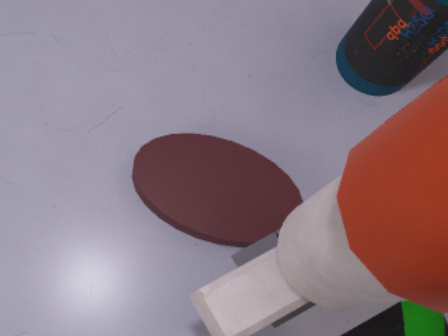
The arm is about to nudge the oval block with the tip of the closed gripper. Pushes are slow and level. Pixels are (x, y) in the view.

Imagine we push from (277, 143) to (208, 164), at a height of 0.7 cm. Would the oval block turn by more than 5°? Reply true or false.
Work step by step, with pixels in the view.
In the view, it goes mostly left.
The center of mass is at (214, 190).
The push's line passes above the center of mass.
Pushing left, above the center of mass, turns it counterclockwise.
Answer: true
